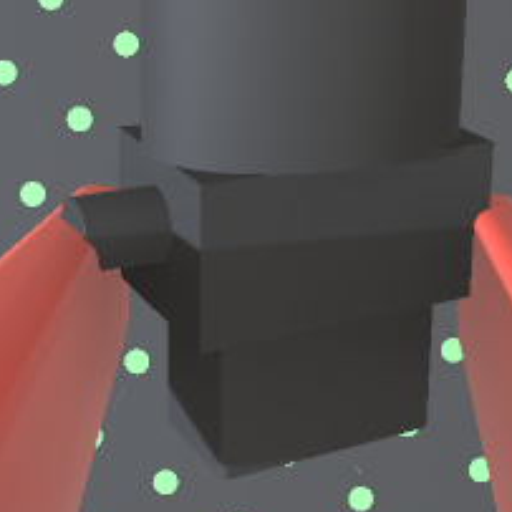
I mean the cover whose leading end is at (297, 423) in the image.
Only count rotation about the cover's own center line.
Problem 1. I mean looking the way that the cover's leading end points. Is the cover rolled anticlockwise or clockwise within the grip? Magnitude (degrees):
29° anticlockwise
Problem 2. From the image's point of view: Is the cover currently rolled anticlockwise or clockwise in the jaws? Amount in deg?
29° anticlockwise
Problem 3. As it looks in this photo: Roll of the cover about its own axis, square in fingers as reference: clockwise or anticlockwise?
Anticlockwise
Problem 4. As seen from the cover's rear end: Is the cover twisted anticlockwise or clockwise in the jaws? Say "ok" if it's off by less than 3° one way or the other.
Anticlockwise
